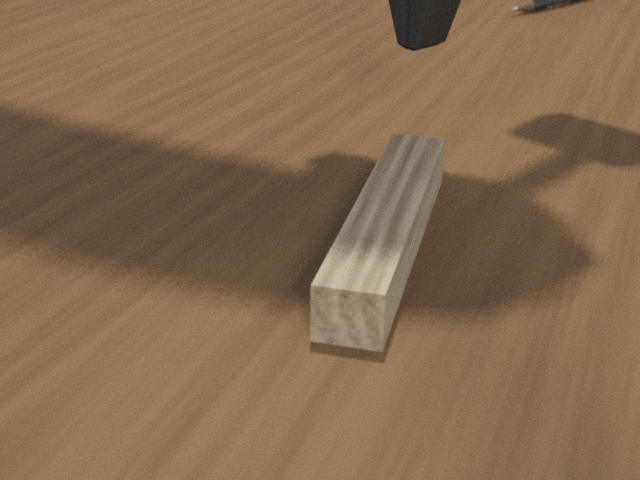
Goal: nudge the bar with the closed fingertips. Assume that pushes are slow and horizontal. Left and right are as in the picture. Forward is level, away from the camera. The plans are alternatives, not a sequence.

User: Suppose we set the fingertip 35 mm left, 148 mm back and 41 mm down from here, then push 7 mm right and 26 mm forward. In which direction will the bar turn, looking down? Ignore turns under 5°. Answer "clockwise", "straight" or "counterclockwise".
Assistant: straight

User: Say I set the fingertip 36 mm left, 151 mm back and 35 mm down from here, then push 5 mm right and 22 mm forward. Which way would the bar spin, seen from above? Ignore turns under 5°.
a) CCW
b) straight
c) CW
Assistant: b

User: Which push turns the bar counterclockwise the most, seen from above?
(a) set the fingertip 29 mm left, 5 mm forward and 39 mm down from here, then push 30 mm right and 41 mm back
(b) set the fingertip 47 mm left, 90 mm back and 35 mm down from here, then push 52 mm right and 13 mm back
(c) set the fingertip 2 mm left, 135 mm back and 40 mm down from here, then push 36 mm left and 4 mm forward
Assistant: (b)

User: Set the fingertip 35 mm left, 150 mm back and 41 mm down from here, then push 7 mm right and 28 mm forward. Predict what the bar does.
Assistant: It slides along with almost no turn.

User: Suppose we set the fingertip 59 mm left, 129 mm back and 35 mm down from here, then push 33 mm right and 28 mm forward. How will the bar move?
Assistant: It slides, and turns counterclockwise by about 15° (seen from above).

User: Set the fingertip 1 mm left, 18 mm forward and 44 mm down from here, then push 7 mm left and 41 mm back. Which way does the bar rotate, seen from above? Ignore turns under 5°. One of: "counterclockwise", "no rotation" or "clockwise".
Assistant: no rotation
